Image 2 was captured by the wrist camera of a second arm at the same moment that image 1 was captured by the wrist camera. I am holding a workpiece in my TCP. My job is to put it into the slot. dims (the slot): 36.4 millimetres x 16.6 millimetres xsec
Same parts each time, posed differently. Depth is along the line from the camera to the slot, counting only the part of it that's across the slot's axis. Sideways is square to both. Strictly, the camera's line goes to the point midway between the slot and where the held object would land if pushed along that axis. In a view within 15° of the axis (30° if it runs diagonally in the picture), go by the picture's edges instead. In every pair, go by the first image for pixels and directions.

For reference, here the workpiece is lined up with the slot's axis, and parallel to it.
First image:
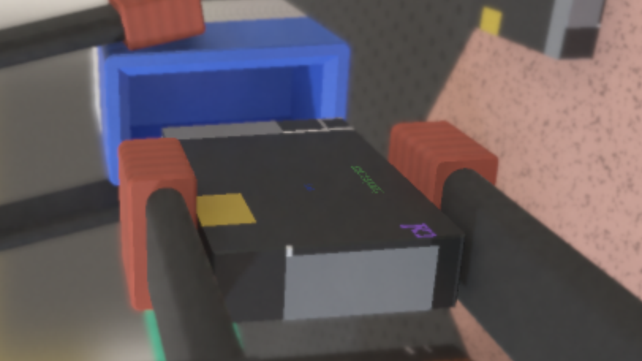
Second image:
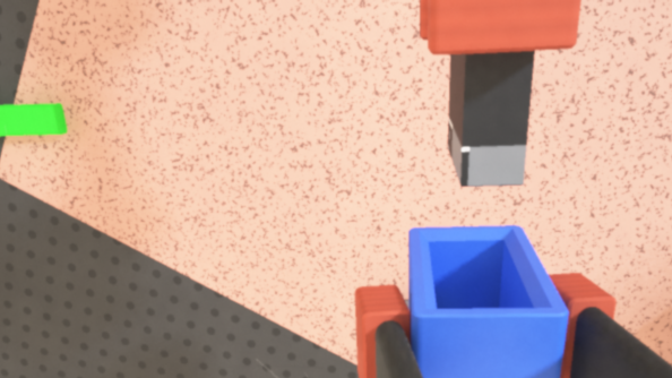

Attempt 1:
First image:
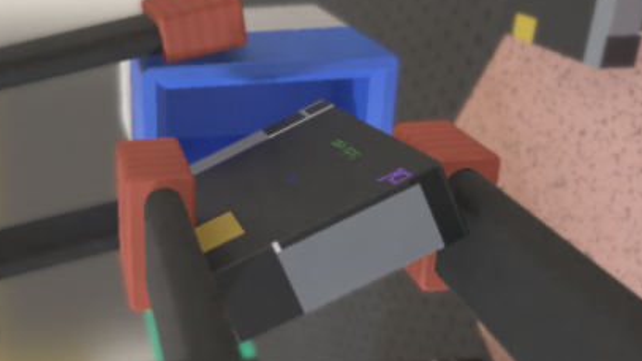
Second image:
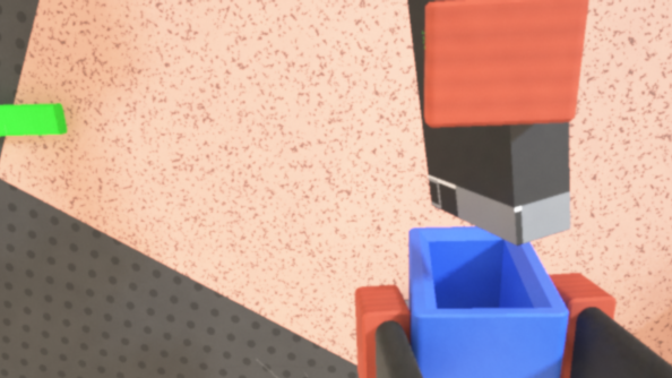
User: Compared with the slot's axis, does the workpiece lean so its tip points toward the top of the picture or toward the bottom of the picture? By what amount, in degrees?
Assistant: down, 7°
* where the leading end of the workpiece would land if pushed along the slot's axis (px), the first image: (238, 143)
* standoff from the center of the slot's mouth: 11.0 mm

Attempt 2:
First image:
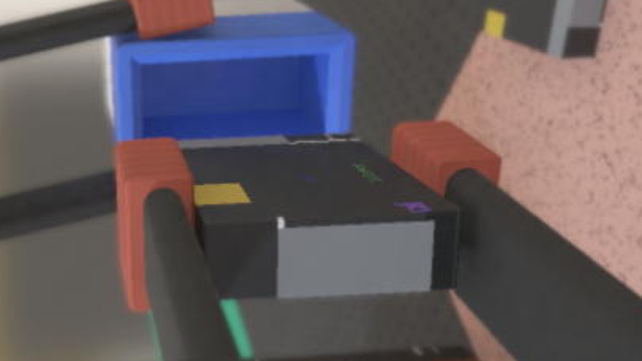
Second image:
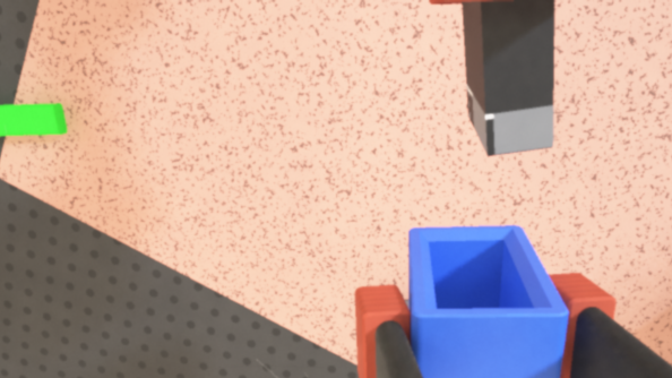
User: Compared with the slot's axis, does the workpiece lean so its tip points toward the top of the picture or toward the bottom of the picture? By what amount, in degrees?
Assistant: down, 6°
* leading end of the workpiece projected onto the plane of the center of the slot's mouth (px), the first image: (230, 122)
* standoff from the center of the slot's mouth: 25.0 mm

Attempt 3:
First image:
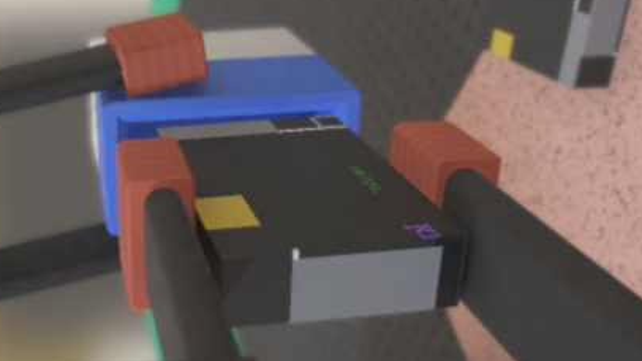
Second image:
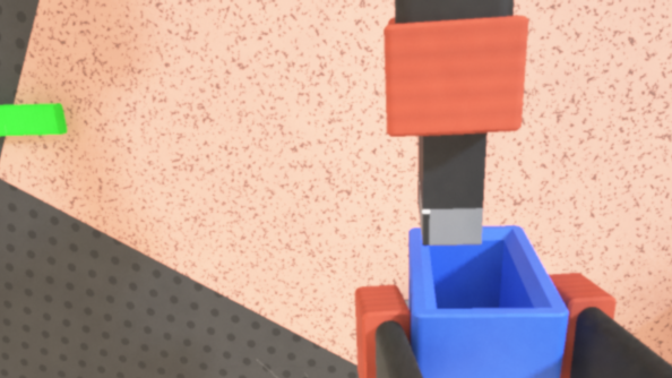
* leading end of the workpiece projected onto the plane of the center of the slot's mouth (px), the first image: (234, 132)
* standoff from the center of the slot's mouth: 8.4 mm
